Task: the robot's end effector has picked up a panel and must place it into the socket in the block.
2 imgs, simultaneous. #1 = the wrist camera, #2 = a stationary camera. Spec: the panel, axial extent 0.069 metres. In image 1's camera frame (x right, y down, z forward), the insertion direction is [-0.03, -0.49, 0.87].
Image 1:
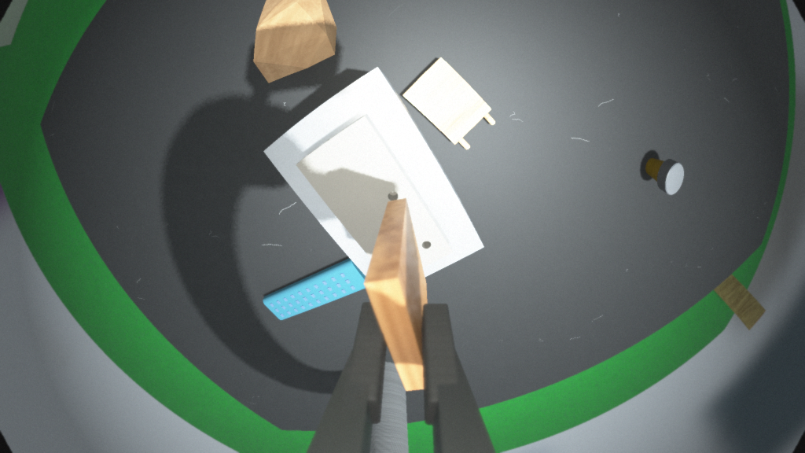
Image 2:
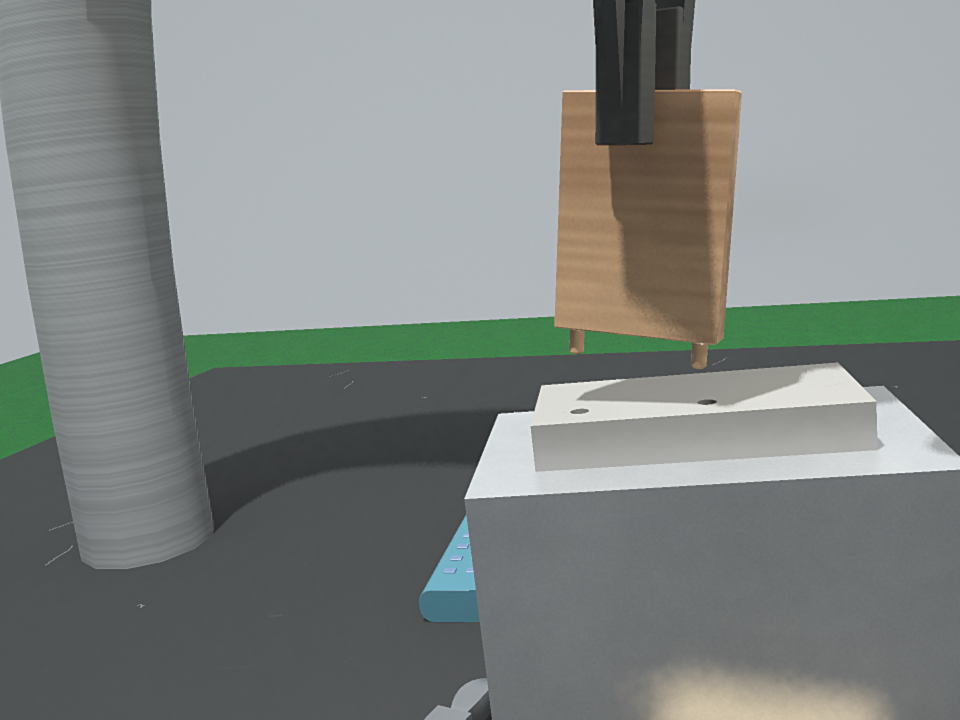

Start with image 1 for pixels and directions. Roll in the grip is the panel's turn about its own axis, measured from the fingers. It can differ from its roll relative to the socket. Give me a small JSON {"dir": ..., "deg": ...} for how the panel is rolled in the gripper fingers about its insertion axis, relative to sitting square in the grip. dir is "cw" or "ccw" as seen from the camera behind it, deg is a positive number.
{"dir": "ccw", "deg": 14}

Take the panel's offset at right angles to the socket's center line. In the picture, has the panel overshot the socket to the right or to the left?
It has overshot to the left.

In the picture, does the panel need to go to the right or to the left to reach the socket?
It needs to go to the right.

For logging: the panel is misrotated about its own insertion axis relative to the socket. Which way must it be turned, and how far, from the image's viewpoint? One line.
counterclockwise 18 degrees

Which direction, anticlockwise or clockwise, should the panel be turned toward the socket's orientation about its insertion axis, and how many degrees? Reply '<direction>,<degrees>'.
anticlockwise,18

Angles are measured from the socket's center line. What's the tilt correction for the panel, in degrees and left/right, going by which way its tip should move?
3° left

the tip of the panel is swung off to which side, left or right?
right

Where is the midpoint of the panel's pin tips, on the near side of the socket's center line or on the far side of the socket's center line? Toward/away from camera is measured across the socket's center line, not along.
far side

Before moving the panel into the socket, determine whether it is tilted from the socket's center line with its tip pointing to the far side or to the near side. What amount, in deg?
7° to the far side

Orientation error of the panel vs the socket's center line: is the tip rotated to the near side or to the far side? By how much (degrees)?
7° to the far side
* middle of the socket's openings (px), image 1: (410, 221)
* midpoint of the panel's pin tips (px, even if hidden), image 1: (408, 237)
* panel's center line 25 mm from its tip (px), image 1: (407, 264)
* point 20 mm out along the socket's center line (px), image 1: (413, 242)
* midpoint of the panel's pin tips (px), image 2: (635, 360)
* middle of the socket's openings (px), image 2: (642, 406)
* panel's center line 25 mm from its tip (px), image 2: (640, 266)
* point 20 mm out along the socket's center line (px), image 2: (636, 333)
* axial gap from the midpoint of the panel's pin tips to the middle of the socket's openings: 12.3 mm
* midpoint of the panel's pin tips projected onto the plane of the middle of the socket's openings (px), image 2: (639, 404)
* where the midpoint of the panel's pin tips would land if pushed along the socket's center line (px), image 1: (407, 225)
